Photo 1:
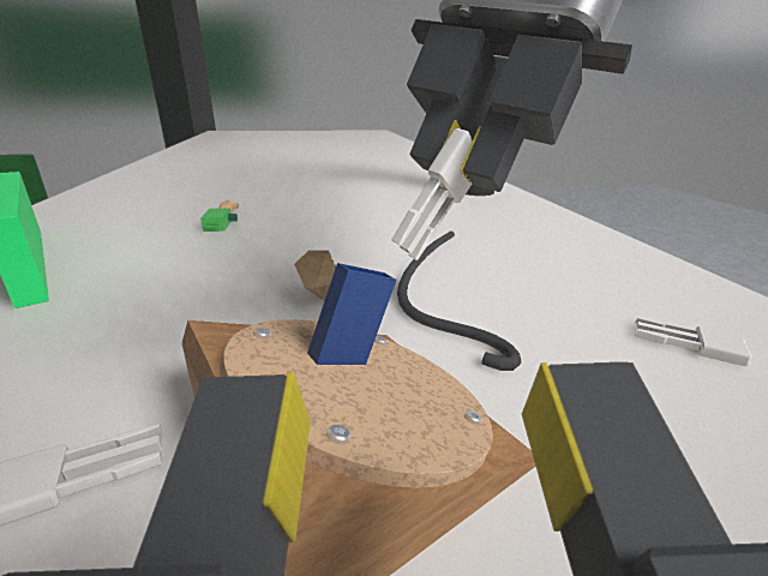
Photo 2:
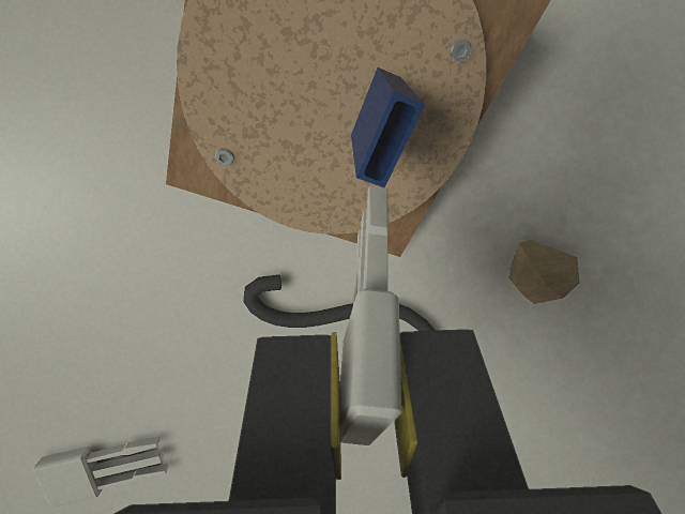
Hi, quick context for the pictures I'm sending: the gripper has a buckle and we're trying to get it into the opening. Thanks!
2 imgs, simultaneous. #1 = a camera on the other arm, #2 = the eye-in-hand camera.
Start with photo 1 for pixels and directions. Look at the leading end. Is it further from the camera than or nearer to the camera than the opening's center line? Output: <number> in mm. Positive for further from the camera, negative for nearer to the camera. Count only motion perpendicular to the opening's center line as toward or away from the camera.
9.6

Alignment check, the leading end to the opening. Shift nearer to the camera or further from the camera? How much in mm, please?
nearer, 9.6 mm

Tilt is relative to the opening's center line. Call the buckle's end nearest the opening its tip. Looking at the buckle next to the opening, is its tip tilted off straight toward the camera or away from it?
Its tip is tilted off toward the camera.

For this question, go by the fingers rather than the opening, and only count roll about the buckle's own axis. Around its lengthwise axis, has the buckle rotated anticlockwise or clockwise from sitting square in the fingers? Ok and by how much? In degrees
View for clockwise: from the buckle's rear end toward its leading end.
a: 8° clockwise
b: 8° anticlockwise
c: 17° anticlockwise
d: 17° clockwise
a

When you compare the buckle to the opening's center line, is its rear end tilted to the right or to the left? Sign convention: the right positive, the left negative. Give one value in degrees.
13

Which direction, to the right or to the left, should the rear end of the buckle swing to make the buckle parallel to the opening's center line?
left

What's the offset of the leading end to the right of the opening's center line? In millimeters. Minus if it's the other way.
10.7

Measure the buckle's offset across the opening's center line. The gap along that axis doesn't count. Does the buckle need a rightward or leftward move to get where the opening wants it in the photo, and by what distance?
Leftward, 10.7 mm

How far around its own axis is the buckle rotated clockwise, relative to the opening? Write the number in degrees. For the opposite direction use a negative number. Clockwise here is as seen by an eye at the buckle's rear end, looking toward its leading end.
-14

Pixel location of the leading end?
[404, 250]

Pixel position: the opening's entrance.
[367, 271]

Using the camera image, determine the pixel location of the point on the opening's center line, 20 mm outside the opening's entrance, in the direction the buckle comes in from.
[385, 221]

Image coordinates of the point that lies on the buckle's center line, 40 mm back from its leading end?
[457, 166]

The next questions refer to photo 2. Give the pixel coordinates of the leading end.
[371, 213]

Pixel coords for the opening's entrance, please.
[388, 143]

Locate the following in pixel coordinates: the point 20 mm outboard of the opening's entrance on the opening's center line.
[401, 175]

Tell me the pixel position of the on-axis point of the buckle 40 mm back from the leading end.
[366, 372]

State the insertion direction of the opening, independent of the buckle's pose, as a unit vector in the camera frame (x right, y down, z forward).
[-0.02, -0.58, 0.81]

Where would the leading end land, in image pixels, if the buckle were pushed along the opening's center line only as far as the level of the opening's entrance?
[368, 193]

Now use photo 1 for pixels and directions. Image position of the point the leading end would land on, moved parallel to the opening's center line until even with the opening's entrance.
[395, 276]

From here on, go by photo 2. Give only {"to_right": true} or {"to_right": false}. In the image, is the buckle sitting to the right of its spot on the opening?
{"to_right": false}

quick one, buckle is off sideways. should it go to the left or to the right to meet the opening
to the right
